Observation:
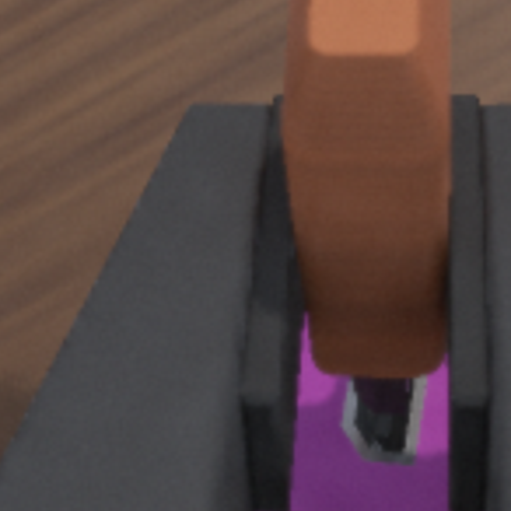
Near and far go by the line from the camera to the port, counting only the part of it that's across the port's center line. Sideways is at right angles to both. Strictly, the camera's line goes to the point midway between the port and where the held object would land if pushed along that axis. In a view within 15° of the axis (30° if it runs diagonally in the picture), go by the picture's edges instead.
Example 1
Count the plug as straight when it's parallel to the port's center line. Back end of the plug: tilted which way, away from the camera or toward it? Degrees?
Away from the camera, 4°
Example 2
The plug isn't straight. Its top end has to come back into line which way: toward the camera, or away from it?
toward
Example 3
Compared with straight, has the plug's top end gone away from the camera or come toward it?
Away
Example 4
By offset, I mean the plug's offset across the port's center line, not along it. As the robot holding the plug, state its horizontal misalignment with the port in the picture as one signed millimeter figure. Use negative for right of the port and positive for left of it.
-0.7 mm
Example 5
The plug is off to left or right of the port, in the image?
Right
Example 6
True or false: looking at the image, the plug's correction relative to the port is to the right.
False
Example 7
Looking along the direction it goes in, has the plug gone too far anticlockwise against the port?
Yes
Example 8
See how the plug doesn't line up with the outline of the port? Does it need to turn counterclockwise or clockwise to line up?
clockwise
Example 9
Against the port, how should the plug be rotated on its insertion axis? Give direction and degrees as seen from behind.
Clockwise 9°
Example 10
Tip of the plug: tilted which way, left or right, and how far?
11° to the left
